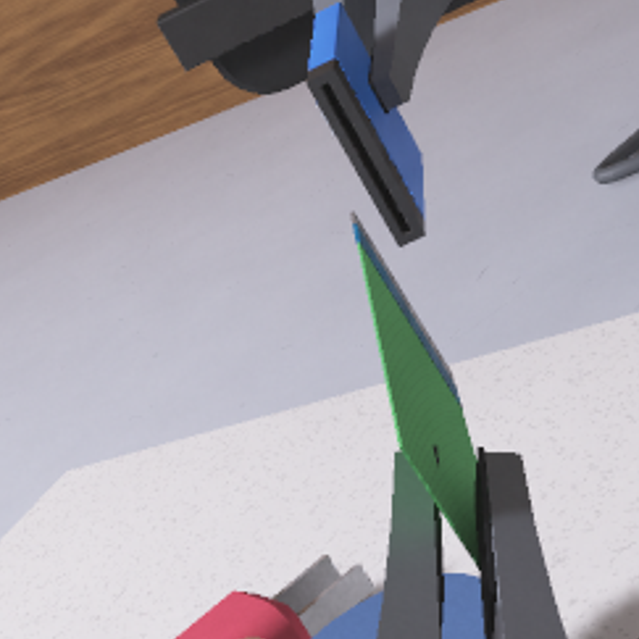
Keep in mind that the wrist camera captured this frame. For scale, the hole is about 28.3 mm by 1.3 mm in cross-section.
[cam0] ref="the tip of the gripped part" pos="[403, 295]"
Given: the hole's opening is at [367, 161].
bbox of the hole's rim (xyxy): [322, 84, 410, 234]
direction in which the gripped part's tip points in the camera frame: [-0.13, -0.51, 0.85]
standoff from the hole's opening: 49.5 mm
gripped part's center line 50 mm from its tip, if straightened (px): [405, 528]
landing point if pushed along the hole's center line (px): [401, 145]
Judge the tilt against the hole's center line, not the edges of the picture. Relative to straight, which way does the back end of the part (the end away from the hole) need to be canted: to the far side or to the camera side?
Far side
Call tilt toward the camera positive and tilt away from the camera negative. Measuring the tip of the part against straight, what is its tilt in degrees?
-4°
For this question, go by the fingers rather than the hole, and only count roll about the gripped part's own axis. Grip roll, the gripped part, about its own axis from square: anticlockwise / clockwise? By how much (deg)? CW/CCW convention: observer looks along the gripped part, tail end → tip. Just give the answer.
anticlockwise, 30°
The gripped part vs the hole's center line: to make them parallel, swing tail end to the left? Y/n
yes
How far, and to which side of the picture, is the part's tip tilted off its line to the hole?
6° to the left
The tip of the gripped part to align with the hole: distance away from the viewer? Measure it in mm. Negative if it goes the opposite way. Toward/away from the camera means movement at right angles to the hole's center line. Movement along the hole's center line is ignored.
2.9
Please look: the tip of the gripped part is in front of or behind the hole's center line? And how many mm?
in front, 2.9 mm
